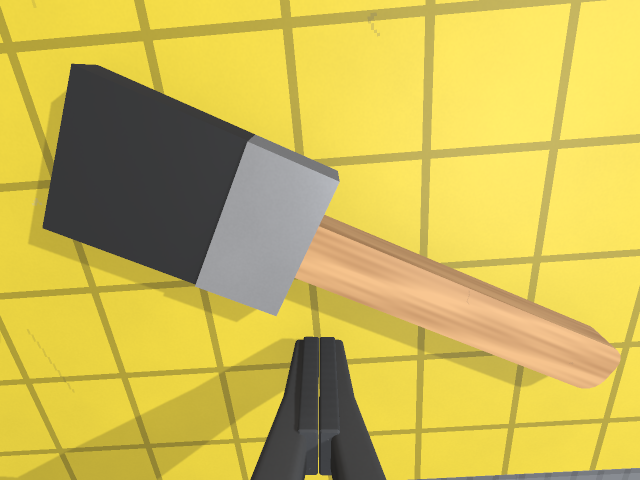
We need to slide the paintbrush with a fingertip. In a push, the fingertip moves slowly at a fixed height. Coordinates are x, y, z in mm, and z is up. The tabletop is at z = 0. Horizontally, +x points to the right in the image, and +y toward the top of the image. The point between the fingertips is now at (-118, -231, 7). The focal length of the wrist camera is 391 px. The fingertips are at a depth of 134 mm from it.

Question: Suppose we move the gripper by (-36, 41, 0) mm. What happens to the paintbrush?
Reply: It slides, and turns clockwise by about 15° (seen from above).
